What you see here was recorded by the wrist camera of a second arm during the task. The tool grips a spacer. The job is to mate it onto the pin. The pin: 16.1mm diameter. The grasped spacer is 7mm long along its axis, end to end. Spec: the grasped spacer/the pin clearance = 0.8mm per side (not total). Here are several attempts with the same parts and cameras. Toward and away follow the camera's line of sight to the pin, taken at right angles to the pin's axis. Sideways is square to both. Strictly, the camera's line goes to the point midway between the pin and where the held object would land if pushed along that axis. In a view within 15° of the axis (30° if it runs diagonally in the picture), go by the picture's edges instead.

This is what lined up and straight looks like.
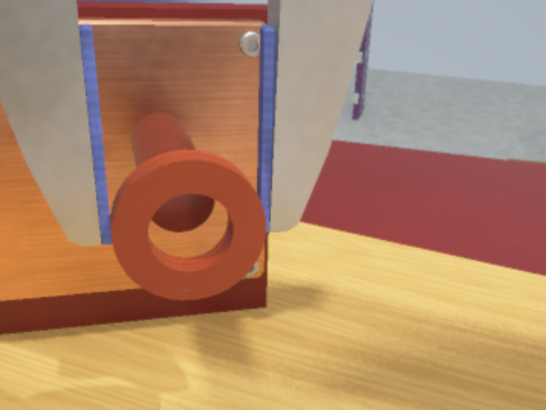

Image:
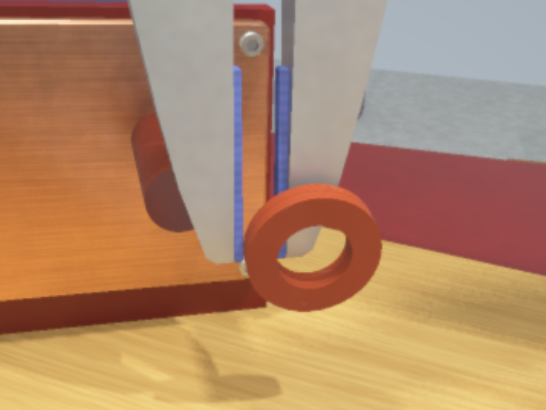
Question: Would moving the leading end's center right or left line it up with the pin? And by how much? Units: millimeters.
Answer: Left, 22.6 mm

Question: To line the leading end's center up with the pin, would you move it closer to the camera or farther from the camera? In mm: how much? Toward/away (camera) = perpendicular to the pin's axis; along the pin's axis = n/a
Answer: Closer, 21.0 mm
